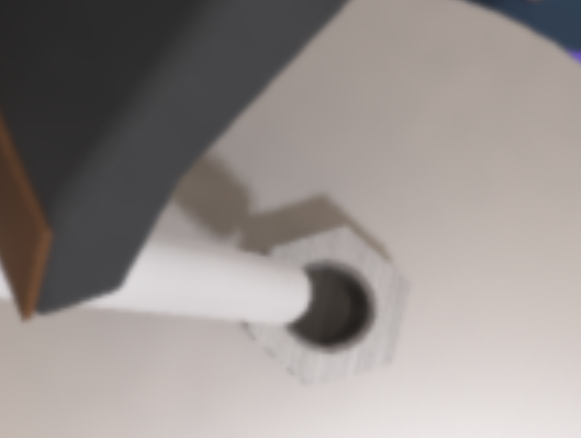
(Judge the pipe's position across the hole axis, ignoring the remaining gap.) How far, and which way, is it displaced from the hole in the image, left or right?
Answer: 8.2 mm left
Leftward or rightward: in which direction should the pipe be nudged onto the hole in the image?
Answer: Rightward
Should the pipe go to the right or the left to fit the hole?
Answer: It should go to the right.
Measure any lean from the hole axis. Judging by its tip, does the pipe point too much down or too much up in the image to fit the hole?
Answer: down
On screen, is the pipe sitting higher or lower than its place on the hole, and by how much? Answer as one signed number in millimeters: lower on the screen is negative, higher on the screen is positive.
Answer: +2.2 mm
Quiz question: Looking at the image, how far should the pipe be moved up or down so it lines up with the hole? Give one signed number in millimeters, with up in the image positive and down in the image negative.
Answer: -2.2 mm
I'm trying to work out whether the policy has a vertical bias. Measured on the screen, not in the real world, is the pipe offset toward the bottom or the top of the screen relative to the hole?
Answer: Top
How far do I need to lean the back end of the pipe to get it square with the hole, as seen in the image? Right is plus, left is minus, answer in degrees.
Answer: 21°
